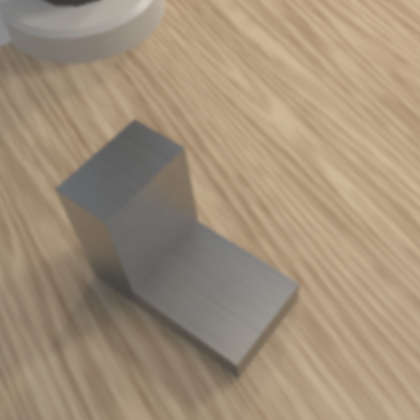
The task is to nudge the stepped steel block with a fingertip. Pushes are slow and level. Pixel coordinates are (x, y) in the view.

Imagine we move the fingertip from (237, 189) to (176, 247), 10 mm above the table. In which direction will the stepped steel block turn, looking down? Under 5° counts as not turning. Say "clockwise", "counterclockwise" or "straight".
straight
